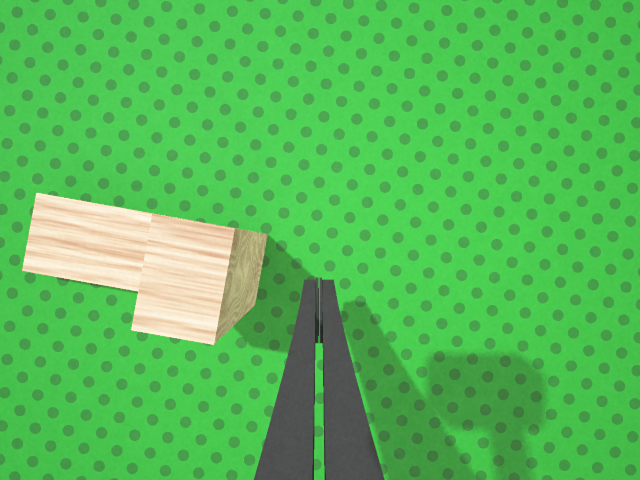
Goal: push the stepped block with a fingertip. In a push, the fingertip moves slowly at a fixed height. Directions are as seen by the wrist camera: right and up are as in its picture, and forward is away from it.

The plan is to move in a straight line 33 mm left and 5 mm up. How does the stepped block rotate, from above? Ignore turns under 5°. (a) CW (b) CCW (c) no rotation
c
